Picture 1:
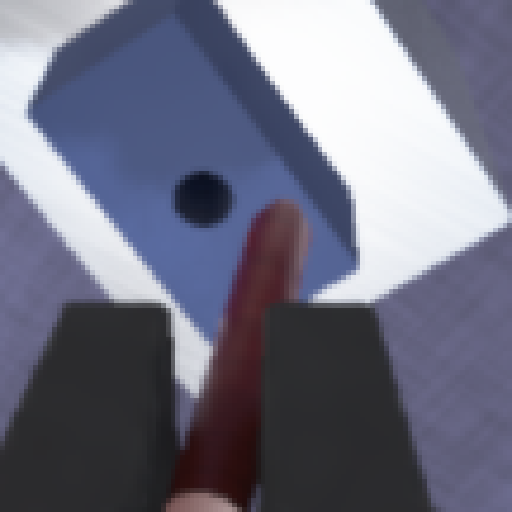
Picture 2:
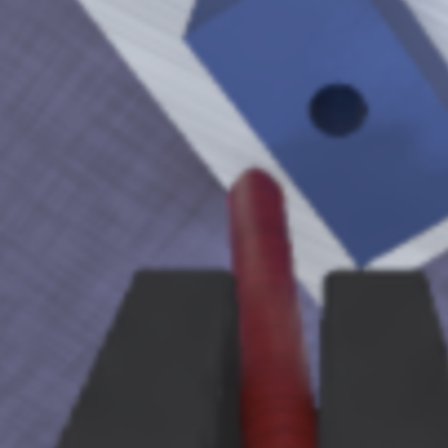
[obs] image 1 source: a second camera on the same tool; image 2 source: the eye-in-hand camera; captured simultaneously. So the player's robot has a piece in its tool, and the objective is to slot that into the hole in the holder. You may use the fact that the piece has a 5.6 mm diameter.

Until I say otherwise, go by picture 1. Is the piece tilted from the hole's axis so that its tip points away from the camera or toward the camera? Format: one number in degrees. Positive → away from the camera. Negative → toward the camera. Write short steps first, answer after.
If it were straight, the piece would be seen about 26° from end-on
It's seen about 27° from end-on
Its tail end leans 27 - 26 = 1° away from the camera, so its tip points toward the camera
So: -1
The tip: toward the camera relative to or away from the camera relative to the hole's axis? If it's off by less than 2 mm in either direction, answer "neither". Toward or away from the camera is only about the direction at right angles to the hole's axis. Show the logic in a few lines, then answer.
Picture 1: tip at (284, 216), hole at (203, 199)
Picture 2: tip at (254, 182), hole at (337, 110)
Let g be the gap along the axis, d the offset away from picture 1's camera, and s the offset to the right in picture 1
s ≈ 7.9 mm
In picture 1 it looks 0.5 mm out along the axis: 0.43 g + 0.9 d - 0.06 s = 0.5
In picture 2 it looks 7.2 mm out along the axis: 0.41 g - 0.91 d - 0.06 s = 7.2
Solving: g = 10.2 mm, d = -3.8 mm
So: toward
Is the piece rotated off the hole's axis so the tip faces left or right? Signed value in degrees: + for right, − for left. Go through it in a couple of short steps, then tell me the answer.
Tip at (284, 216)
30 mm back along its center line: (236, 398)
If it were straight, that would be at (282, 399)
The difference has a component of 45.8 px left
At about 13.86 px/mm, that's 45.8 / 13.86 = 3.3 mm
Its tail end leans asin(3.3 / 30) = 6° that way, so its tip points right
So: +6
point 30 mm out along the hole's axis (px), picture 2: (335, 258)
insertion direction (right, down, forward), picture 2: [0.00, -0.40, 0.92]
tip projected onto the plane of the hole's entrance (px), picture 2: (260, 138)
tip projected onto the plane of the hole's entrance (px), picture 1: (284, 170)
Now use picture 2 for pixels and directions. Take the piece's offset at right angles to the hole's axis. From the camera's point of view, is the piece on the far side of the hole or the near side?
The far side
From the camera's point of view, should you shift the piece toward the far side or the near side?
The near side
